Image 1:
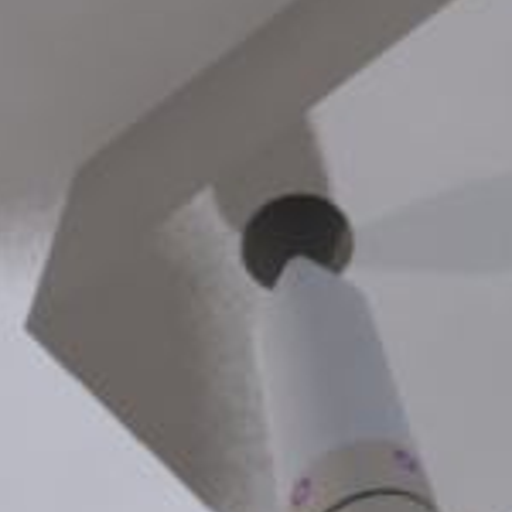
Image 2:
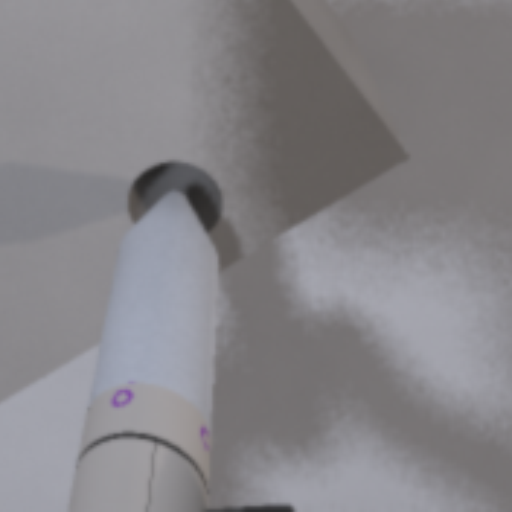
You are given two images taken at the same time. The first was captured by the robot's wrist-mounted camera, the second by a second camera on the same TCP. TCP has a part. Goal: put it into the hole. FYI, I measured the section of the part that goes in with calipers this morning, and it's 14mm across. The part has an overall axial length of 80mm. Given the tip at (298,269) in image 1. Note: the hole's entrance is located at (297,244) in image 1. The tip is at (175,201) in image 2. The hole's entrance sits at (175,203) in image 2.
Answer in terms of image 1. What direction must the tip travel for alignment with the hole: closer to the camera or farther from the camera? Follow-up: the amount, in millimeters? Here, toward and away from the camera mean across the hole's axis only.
Closer, 2.0 mm

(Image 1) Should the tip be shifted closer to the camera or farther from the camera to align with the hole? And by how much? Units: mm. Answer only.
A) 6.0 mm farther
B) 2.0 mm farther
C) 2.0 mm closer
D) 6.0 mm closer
C

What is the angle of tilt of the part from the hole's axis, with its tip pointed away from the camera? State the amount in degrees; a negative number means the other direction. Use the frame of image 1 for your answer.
2

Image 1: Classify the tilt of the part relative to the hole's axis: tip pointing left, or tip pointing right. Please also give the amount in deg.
Left, 7°
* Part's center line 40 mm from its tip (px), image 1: (358,511)
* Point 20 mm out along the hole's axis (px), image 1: (301,350)
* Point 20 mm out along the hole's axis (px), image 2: (181,299)
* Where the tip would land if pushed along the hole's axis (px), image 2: (174,192)
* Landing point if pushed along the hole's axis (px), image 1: (298,259)
